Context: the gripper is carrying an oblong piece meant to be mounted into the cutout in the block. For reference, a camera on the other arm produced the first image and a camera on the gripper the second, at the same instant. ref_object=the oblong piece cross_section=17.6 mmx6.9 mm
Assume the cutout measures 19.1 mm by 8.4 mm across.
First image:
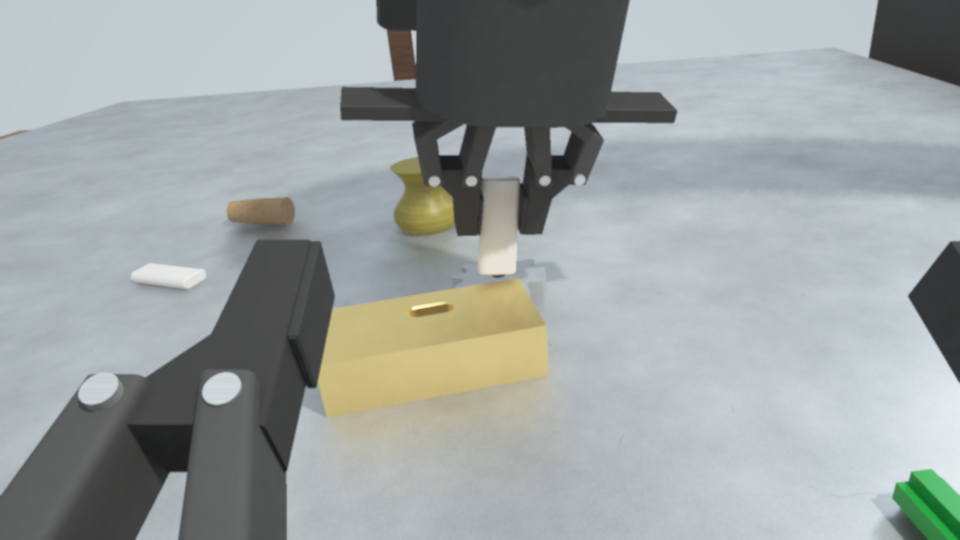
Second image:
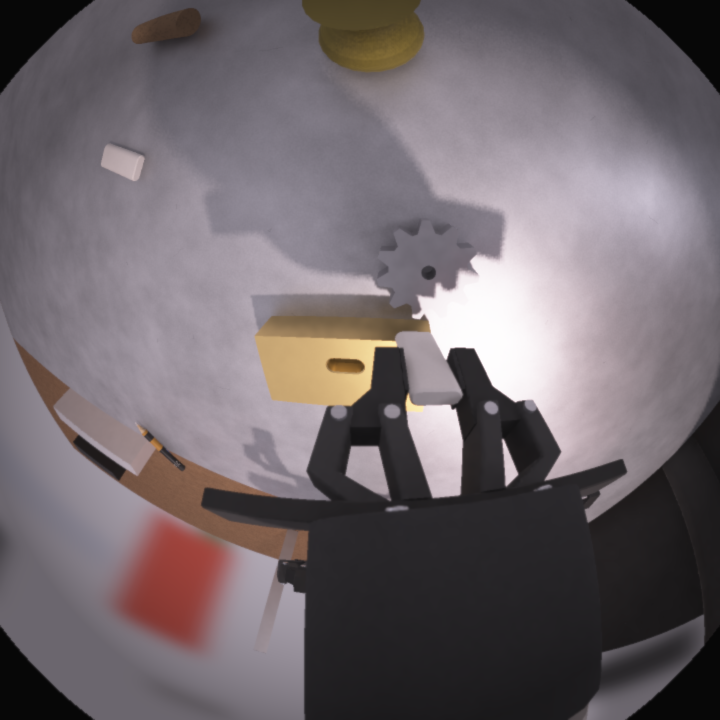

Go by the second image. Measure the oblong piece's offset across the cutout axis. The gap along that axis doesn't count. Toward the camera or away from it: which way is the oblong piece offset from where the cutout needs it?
Toward
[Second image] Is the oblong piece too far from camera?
No
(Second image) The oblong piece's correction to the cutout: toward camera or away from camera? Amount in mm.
Away from camera, 23.3 mm.
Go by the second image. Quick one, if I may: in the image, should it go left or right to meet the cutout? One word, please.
left
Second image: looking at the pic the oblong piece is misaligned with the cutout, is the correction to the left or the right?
to the left
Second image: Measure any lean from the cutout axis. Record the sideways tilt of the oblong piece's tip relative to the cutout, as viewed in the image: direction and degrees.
Left, 7°
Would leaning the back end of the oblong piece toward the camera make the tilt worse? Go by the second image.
Yes
